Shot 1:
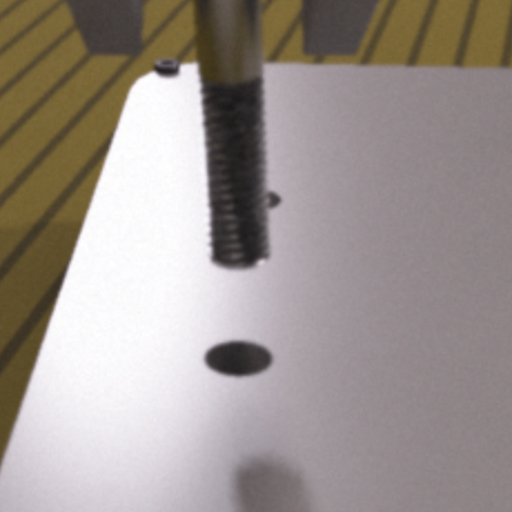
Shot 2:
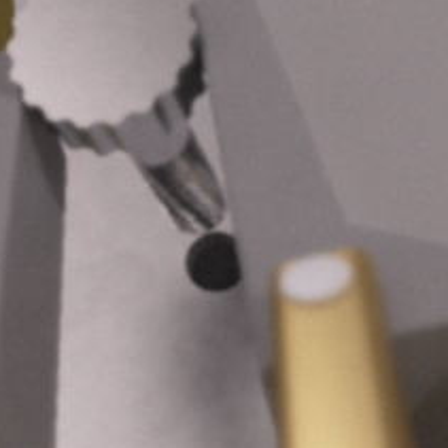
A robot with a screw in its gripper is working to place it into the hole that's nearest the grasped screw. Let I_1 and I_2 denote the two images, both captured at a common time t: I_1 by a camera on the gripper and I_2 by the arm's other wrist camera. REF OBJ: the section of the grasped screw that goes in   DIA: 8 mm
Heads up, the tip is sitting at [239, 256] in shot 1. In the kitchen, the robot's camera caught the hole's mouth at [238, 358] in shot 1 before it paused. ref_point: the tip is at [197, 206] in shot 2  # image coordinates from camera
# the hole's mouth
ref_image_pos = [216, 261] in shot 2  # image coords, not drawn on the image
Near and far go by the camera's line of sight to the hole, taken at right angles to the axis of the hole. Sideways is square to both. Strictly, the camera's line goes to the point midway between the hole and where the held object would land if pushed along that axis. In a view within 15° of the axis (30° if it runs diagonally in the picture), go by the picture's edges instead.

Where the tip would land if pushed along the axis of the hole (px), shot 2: [211, 239]
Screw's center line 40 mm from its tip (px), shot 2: [120, 72]

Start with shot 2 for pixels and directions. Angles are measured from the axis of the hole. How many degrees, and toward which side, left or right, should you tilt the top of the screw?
3 degrees, right

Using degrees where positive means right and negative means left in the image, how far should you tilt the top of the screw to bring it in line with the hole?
3°
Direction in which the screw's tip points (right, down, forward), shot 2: [0.25, 0.43, 0.87]

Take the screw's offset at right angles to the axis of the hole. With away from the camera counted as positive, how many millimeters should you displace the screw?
-3 mm
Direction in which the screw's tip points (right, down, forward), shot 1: [0.05, 0.91, 0.40]
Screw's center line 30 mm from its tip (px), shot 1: [228, 21]
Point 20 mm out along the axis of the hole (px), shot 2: [193, 209]

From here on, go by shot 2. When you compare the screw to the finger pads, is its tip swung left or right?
Right
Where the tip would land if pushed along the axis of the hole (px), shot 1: [238, 344]
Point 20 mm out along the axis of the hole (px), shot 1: [239, 212]

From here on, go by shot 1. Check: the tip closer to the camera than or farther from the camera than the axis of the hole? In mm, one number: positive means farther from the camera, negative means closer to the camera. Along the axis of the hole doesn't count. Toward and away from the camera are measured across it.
3

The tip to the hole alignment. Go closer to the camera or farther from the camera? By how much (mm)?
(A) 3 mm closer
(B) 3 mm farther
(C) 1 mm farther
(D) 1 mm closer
A
